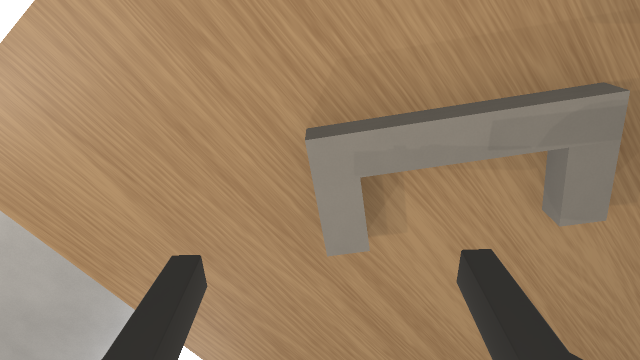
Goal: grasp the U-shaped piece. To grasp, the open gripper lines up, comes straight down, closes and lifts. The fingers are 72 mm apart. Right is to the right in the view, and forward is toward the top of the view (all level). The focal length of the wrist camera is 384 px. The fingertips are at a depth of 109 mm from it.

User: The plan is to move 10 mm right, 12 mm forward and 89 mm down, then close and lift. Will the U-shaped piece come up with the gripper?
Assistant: No
